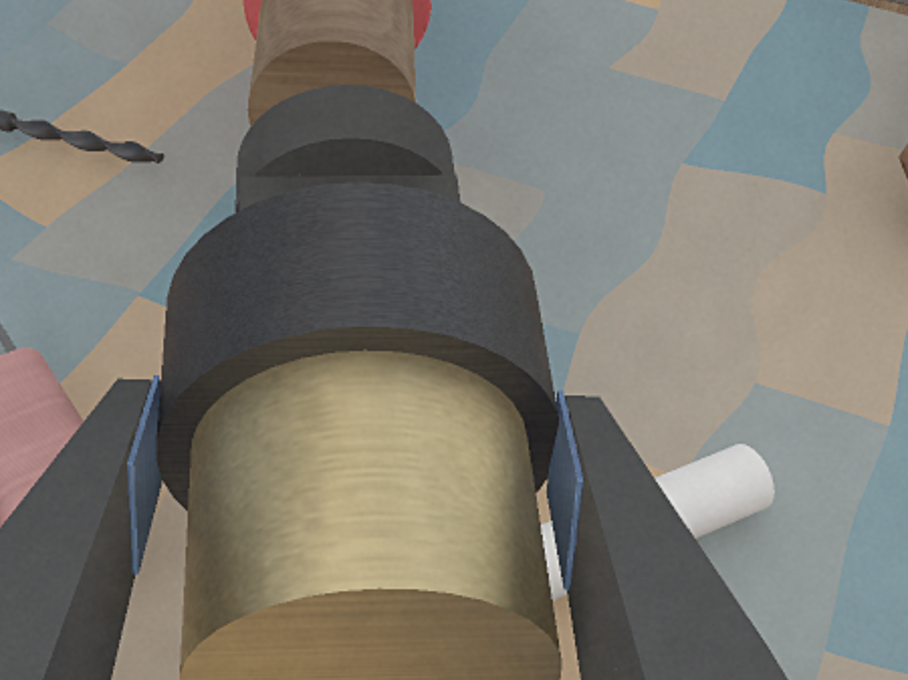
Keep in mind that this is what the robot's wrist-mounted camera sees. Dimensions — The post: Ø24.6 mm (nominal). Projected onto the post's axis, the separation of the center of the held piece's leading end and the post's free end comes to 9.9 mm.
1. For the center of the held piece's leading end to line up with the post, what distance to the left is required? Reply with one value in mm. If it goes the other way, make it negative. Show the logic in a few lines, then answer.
Leading end at (344, 167), post at (332, 113)
Gap along the axis ≈ 9.9 mm
Pushed straight on, it lands at (346, 125)
Its miss has a component of 14.5 px to the right
Scale that way ≈ 6.86 px/mm
Offset = 14.5 / 6.86 = 2.1 mm
Final answer: 2.1
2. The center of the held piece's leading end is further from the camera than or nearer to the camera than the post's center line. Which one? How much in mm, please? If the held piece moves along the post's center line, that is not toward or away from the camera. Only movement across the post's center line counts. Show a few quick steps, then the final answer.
Leading end at (344, 167), post at (332, 113)
Gap along the axis ≈ 9.9 mm
Pushed straight on, it lands at (346, 125)
Its miss has a component of 11.7 px further from the camera
Scale that way ≈ 5.6 px/mm
Offset = 11.7 / 5.6 = 2.1 mm
Final answer: further, 2.1 mm
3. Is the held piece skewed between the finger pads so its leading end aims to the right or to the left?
left
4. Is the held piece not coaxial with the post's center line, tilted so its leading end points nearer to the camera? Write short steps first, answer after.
If it were straight, the held piece would be seen about 38° from end-on
It's seen about 43° from end-on
Its back end leans 43 - 38 = 5° further from the camera, so its leading end points nearer to the camera
Final answer: yes
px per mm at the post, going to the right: 6.9
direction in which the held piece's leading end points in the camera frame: [-0.04, -0.73, 0.68]
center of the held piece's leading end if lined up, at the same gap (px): (330, 154)
